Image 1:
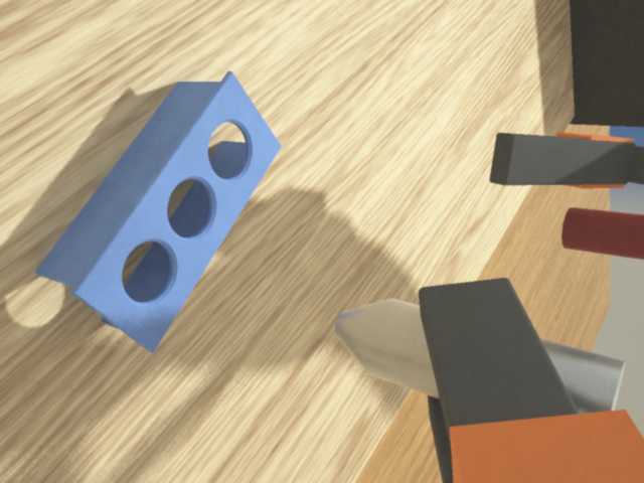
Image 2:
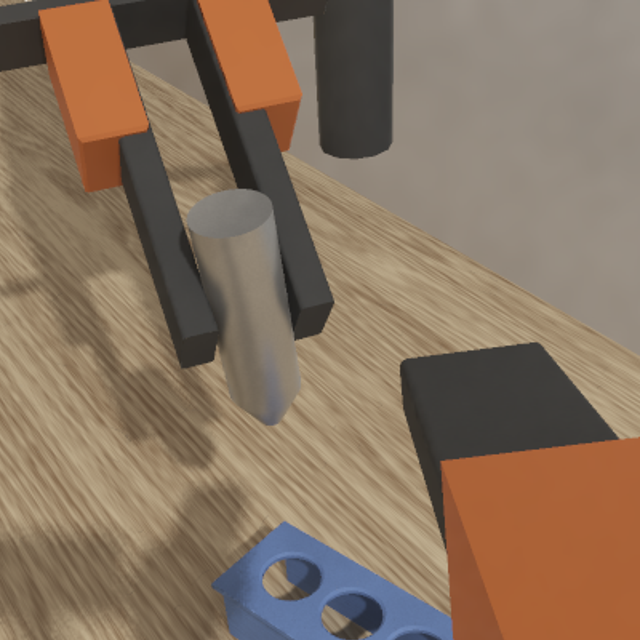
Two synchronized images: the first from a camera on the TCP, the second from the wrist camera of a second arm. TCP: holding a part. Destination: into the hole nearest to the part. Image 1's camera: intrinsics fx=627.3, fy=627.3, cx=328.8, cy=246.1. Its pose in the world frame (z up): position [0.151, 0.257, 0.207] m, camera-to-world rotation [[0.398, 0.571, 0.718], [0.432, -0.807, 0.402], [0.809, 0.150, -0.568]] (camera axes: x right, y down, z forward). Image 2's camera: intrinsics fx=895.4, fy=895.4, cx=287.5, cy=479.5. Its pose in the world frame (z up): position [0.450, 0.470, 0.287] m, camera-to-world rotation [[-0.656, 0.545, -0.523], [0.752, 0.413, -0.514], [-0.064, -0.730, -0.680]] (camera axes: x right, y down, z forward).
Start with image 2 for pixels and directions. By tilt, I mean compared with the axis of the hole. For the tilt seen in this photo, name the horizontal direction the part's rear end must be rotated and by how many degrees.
Right, 4°
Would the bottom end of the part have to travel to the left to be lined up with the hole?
No
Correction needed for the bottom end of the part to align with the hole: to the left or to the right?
Right
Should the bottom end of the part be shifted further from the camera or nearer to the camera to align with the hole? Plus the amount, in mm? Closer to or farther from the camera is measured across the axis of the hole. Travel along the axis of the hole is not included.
3.6 mm further
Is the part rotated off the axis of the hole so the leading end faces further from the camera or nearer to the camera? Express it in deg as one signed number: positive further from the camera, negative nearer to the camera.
5
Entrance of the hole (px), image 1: (150, 272)
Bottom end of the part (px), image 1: (341, 324)
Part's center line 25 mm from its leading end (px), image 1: (421, 348)
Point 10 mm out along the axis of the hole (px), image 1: (169, 277)
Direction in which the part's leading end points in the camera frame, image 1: [-0.86, -0.21, 0.48]
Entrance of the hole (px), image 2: (291, 575)
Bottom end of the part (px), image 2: (271, 417)
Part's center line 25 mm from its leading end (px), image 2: (259, 356)
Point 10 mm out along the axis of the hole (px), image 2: (289, 557)
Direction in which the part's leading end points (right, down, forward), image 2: [0.13, 0.66, 0.74]
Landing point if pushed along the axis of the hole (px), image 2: (287, 583)
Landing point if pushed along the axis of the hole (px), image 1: (158, 275)
